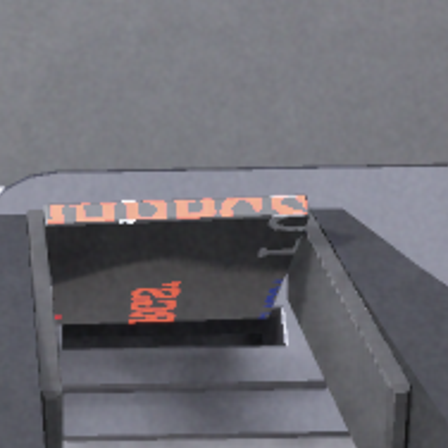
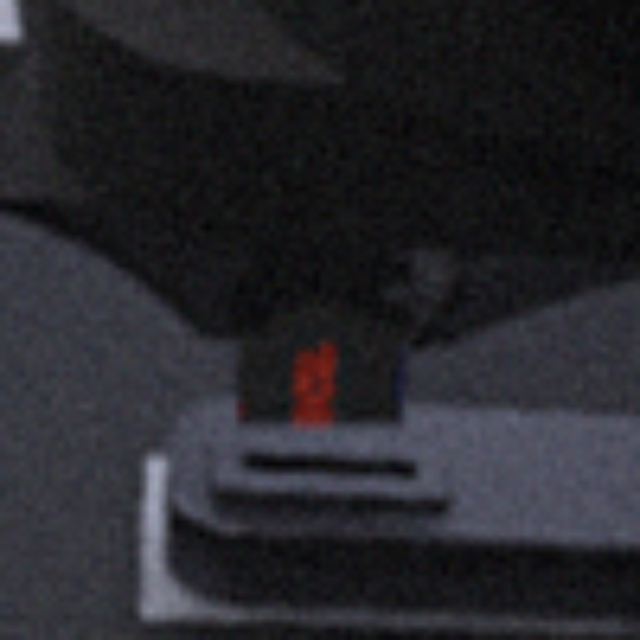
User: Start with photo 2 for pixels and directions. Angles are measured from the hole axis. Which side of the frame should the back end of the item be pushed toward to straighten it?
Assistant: Right
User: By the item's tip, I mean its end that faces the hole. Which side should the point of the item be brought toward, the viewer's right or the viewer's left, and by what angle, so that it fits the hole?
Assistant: The viewer's left, 4°
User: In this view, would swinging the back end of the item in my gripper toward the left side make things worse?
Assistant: Yes
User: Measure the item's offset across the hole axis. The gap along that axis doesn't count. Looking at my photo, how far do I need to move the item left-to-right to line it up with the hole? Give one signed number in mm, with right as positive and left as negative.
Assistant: +2.4 mm
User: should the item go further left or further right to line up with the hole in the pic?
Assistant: further right
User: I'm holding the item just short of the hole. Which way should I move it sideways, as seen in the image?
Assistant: Right.
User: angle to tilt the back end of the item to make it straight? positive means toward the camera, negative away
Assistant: +3°
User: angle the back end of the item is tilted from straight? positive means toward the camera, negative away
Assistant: -3°
